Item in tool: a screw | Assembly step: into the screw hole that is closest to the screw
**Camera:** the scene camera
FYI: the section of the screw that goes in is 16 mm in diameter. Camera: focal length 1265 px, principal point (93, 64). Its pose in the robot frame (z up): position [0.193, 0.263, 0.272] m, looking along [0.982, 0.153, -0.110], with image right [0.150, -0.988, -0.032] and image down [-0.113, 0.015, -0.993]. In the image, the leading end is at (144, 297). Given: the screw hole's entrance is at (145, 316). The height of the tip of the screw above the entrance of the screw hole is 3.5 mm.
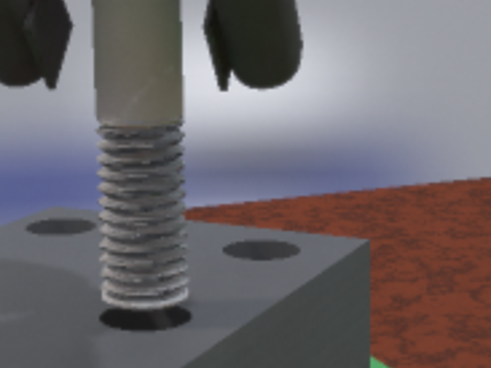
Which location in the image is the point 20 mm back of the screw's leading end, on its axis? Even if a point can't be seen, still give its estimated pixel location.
(141, 187)
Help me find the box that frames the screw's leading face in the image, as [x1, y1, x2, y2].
[104, 285, 185, 309]
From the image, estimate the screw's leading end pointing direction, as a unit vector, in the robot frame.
[0.00, 0.00, -1.00]
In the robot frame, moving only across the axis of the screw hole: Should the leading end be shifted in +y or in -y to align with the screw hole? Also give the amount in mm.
0 mm
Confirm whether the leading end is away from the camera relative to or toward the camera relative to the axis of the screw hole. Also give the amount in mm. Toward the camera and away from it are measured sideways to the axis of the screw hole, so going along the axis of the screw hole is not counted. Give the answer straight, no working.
0 mm
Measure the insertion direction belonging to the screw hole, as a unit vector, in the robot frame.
[0.00, 0.00, -1.00]
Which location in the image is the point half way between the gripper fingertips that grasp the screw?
(143, 58)
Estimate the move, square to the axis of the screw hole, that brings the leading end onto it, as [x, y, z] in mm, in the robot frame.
[0.0, 0.0, 0.0]
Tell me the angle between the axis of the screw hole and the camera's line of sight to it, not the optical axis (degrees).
72 deg
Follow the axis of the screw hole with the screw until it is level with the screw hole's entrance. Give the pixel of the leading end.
(145, 316)
